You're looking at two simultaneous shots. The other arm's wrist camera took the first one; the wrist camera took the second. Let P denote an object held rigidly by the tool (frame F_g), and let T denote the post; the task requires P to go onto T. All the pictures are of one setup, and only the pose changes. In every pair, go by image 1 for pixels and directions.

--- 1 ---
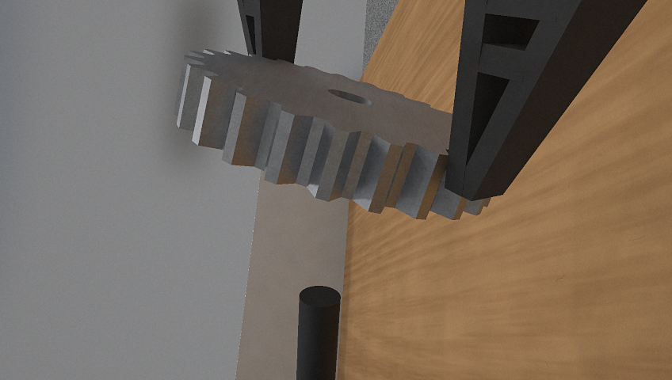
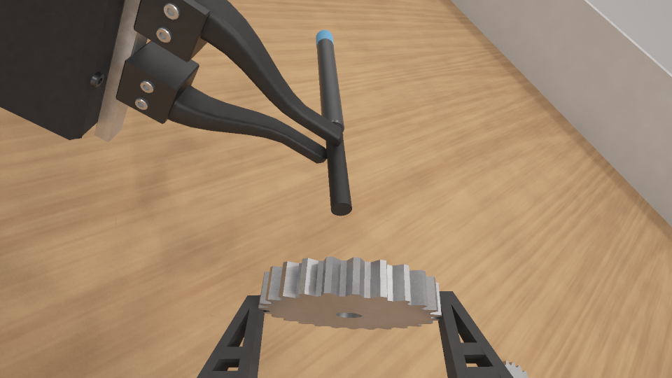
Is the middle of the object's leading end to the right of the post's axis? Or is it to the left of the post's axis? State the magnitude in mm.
1.3 mm right

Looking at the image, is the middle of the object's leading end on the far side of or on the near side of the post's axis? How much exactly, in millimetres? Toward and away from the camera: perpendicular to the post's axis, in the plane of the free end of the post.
1.1 mm to the far side

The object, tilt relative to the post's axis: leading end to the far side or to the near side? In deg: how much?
1° to the far side
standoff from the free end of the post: 26.4 mm

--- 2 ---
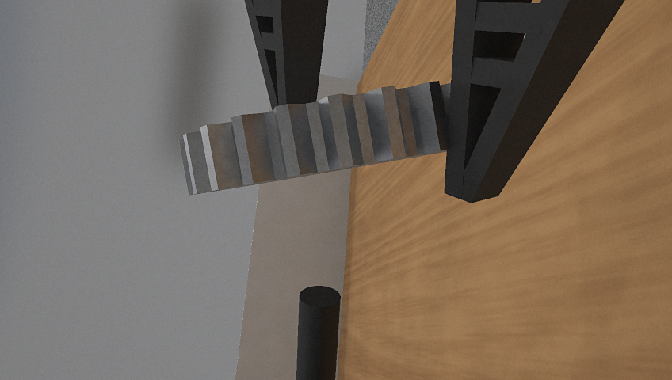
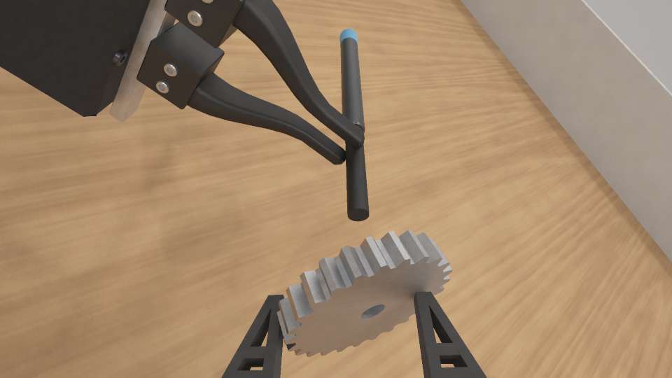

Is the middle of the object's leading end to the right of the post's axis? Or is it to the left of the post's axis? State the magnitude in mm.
3.1 mm right

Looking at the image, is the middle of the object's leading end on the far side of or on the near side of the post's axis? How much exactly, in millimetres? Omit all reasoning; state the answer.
1.9 mm to the far side

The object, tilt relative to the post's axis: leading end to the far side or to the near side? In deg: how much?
17° to the near side
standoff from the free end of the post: 22.7 mm

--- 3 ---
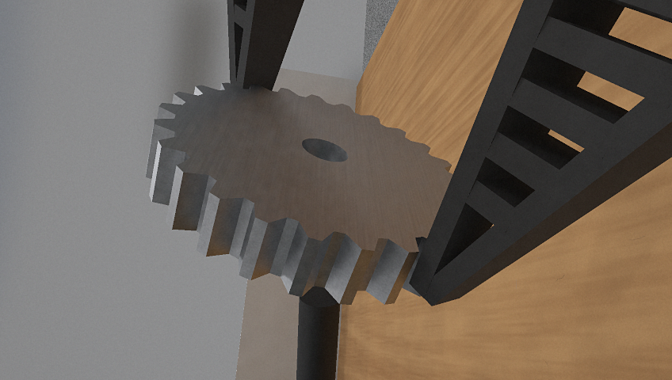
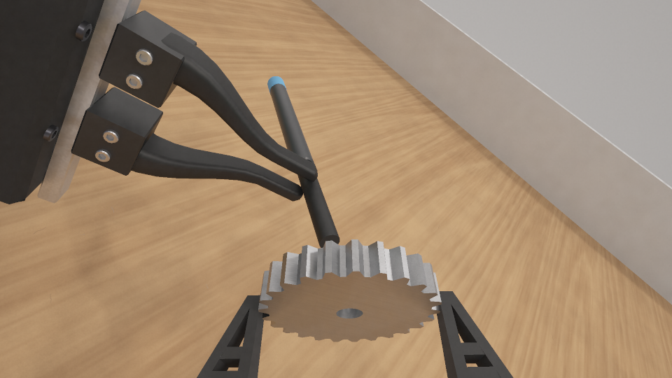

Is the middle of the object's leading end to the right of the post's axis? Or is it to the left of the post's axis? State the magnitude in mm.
2.4 mm left

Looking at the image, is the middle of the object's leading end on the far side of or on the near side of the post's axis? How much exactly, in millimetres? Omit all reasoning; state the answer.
0.6 mm to the near side

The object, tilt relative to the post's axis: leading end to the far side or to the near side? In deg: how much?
9° to the far side
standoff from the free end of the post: 18.7 mm

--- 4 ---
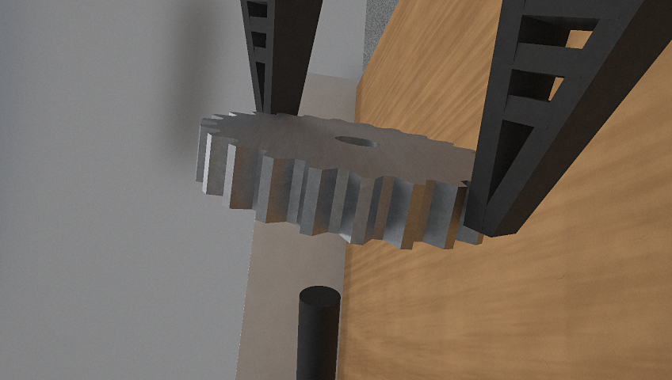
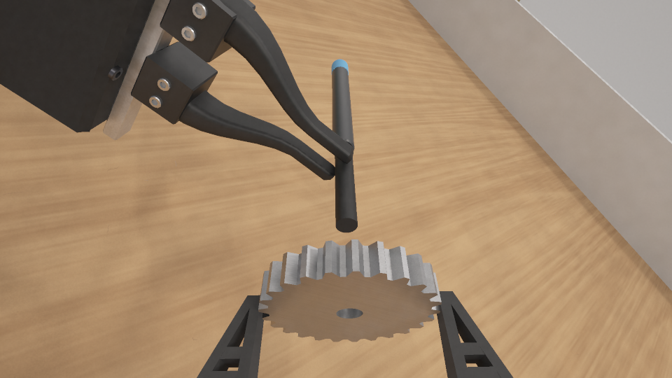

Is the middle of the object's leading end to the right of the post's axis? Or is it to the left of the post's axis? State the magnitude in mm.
3.9 mm right

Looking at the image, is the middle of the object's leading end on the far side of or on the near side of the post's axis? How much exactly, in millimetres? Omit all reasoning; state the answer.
2.9 mm to the far side

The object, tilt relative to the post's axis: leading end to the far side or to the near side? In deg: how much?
4° to the near side
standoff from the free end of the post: 18.8 mm
